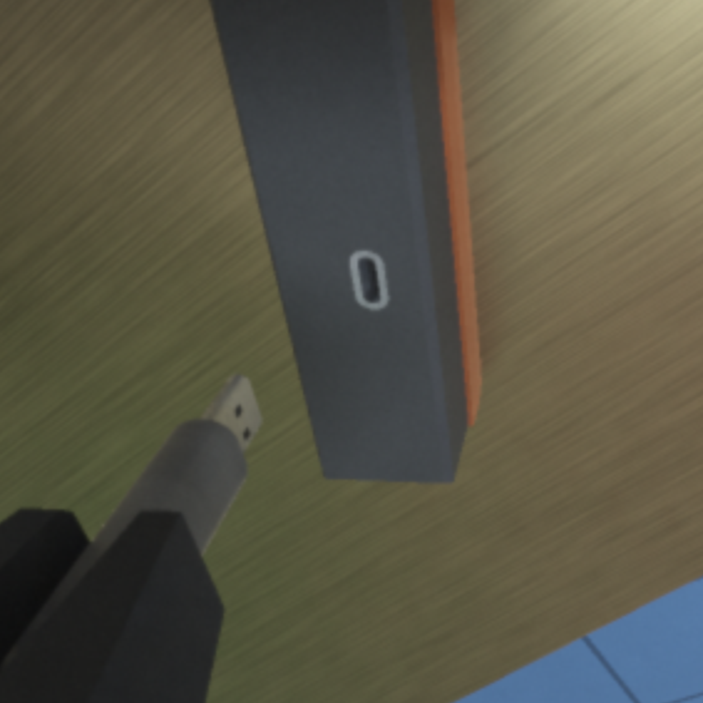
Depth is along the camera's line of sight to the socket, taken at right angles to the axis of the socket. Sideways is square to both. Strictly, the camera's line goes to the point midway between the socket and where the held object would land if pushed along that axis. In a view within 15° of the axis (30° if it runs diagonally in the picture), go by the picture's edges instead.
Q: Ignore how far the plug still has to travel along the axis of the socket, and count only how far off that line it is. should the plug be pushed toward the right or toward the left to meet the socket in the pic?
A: toward the right

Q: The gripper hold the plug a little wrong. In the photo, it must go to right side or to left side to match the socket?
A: Right side
